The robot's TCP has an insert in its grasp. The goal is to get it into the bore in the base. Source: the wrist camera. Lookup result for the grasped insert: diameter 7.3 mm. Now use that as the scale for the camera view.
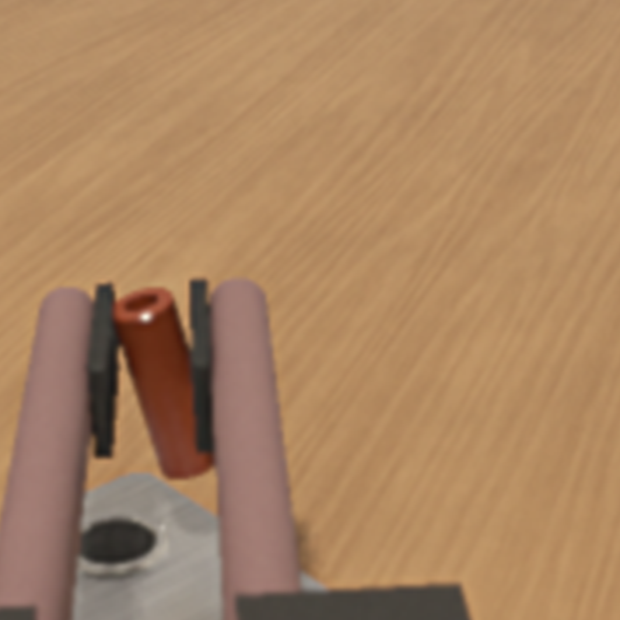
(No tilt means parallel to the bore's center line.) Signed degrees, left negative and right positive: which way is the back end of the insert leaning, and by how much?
-12°
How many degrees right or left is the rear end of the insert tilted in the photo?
12° left.
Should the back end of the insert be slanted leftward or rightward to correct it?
It should be slanted rightward.
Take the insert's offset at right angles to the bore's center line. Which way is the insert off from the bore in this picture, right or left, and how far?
Right, 9.2 mm
